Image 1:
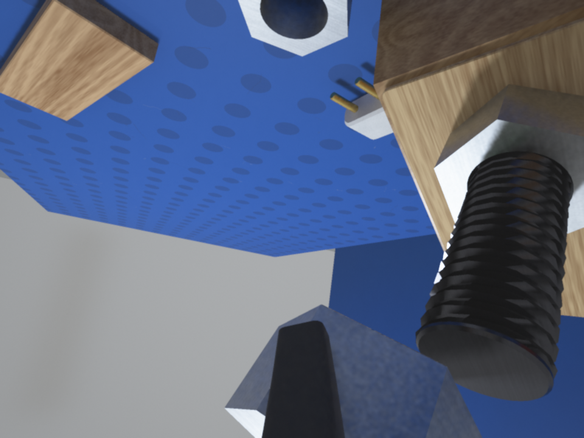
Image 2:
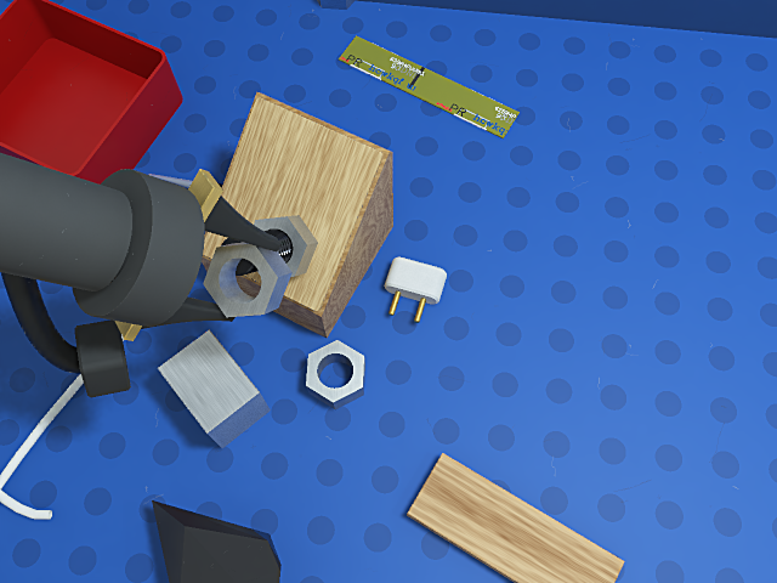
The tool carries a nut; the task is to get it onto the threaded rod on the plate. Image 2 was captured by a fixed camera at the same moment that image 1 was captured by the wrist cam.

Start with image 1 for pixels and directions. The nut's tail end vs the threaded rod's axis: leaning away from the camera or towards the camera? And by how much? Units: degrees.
towards, 1 deg

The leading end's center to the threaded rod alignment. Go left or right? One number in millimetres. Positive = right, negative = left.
17.9

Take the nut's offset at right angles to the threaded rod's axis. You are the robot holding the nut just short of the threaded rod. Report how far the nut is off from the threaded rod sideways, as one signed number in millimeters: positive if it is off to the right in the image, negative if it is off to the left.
-17.9 mm

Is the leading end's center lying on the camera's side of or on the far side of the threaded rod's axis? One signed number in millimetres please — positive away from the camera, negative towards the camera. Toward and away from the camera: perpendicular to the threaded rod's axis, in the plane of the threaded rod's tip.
5.5

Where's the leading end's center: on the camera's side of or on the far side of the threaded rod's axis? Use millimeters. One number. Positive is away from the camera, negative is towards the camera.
5.5
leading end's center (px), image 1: (369, 374)
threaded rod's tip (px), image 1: (477, 366)
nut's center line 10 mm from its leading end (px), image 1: (348, 420)
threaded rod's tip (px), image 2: (236, 255)
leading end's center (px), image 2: (255, 275)
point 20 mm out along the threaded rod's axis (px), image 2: (220, 258)
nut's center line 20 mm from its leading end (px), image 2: (240, 280)
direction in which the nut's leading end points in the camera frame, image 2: [0.26, -0.16, 0.95]
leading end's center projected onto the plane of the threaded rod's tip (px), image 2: (262, 273)
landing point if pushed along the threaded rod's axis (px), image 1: (383, 339)

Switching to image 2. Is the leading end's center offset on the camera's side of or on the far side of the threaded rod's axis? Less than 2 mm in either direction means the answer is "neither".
camera's side

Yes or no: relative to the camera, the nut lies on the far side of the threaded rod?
No
